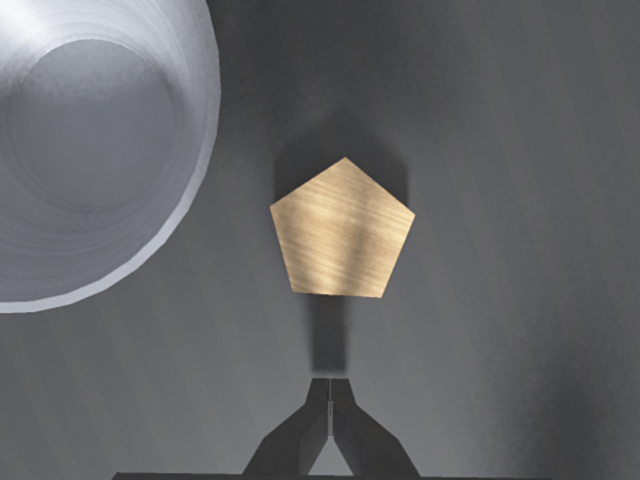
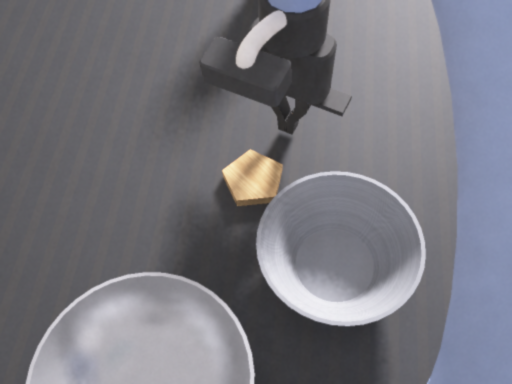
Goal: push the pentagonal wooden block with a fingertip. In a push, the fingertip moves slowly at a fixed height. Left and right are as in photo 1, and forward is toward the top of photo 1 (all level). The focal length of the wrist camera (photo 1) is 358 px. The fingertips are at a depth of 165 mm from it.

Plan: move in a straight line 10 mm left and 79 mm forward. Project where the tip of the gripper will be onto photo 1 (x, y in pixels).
(308, 222)

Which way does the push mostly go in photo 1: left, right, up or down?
up

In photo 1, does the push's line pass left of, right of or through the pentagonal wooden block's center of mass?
Left of it

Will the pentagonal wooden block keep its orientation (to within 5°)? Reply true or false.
false
